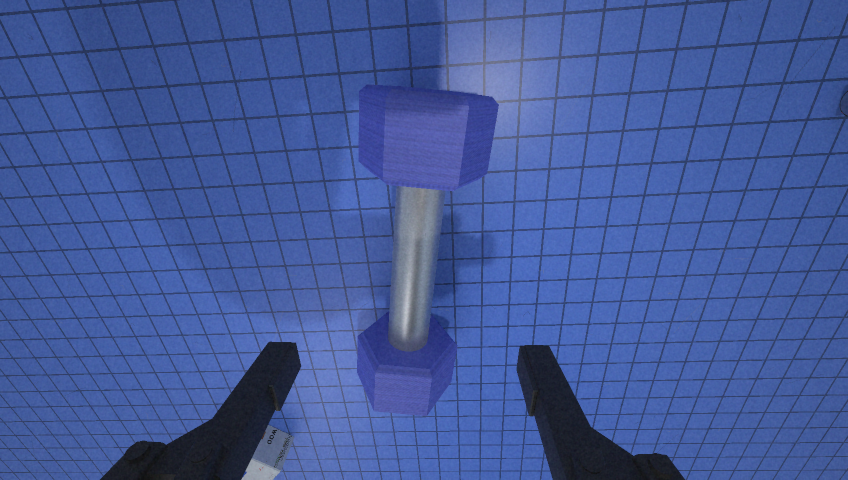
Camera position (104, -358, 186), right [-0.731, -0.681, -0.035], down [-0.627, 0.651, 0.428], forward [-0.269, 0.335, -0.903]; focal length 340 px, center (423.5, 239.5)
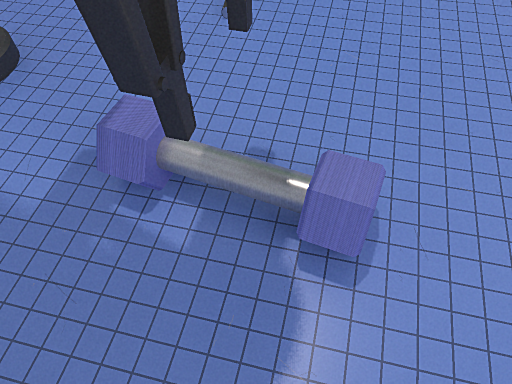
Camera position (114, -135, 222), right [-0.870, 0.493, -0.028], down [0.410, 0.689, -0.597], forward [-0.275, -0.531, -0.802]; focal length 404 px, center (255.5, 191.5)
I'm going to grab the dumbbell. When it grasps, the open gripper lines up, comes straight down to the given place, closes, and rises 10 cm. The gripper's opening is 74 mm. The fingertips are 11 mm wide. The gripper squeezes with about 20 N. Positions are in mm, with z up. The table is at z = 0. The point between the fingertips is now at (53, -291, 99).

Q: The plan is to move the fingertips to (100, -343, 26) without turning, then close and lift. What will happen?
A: It swings in the fingers, since they grip too far from its center of mass.

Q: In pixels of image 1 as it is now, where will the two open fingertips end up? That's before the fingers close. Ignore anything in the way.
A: (336, 115) and (502, 113)

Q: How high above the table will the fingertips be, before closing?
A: 26 mm
